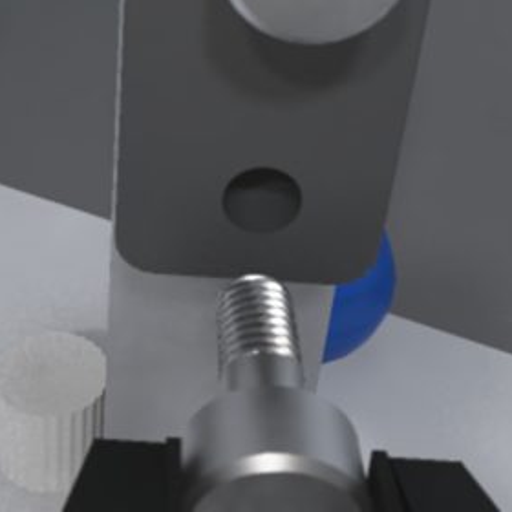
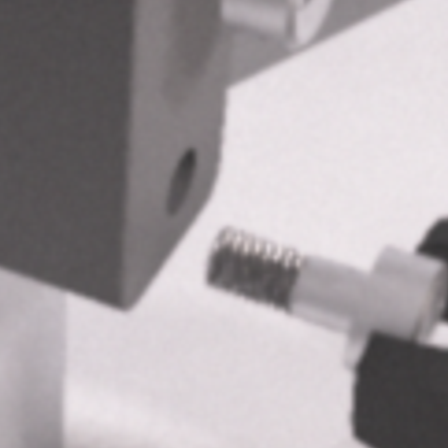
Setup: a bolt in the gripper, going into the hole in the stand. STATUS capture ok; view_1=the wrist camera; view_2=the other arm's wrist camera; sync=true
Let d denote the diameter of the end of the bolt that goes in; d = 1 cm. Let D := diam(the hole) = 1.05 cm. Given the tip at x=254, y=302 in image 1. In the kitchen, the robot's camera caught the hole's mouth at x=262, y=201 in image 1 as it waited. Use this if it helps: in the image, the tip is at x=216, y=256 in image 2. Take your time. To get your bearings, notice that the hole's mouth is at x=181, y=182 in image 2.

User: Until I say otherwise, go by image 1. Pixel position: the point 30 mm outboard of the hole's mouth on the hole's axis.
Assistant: x=283, y=370

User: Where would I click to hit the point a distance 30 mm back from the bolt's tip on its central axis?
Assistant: x=273, y=505

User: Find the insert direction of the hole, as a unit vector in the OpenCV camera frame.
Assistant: [0.03, -0.43, 0.90]

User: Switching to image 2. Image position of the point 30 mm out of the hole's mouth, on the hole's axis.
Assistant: x=378, y=246

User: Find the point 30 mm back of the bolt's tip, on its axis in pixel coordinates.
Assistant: x=409, y=321

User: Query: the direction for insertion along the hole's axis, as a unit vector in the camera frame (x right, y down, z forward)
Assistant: [-0.90, -0.32, 0.30]

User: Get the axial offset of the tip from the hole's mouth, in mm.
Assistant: 6.5 mm

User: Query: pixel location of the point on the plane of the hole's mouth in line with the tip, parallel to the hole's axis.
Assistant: x=176, y=242

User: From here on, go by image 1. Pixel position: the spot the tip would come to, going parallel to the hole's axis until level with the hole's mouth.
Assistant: x=251, y=270

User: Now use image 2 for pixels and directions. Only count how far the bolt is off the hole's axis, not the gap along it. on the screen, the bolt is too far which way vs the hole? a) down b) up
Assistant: a

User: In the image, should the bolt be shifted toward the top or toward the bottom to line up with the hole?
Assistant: Toward the top

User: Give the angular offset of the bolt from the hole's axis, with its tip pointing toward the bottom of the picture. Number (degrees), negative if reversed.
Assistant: 0

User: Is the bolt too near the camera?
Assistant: No

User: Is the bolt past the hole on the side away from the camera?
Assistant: Yes
